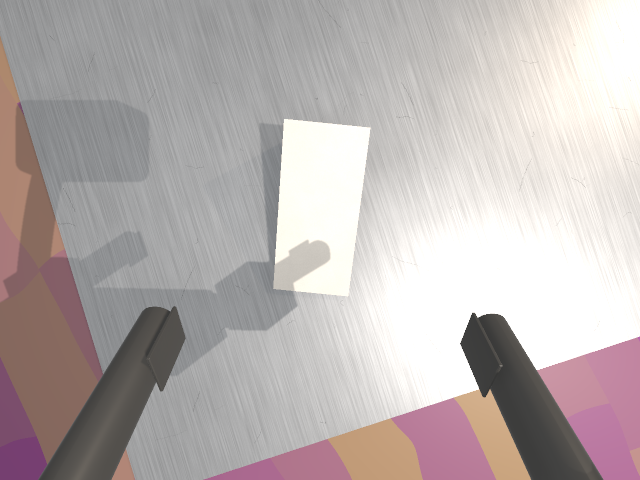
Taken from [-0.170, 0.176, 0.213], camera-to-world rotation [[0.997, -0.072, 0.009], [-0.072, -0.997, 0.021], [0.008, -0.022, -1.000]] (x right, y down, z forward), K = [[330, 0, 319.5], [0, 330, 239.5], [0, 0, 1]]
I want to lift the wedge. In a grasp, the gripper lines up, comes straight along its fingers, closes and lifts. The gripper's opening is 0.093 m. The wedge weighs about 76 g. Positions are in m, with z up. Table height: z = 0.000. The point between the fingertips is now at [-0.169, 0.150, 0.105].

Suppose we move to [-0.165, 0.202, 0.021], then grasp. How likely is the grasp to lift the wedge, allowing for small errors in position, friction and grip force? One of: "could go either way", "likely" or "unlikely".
could go either way

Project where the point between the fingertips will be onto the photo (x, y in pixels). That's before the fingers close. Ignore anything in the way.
[321, 202]

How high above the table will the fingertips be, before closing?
0.021 m
